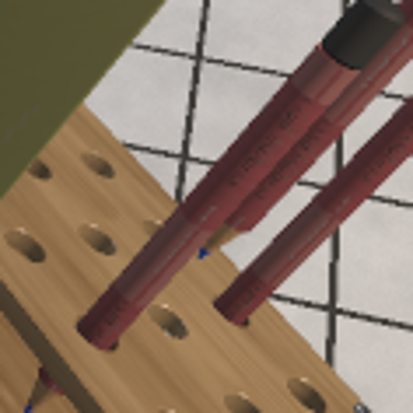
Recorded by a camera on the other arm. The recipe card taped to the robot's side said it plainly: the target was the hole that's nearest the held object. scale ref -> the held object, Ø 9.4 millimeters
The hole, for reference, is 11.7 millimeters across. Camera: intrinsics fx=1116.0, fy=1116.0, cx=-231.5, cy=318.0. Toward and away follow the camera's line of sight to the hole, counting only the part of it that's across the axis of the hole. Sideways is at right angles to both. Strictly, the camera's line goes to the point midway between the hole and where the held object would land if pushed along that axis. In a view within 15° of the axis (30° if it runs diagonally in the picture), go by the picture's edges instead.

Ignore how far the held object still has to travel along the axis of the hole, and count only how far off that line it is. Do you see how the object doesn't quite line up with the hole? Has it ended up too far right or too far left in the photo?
It's ended up too far left.

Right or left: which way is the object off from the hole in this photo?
It's off to the left.

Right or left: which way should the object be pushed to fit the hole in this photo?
It should be pushed to the right.
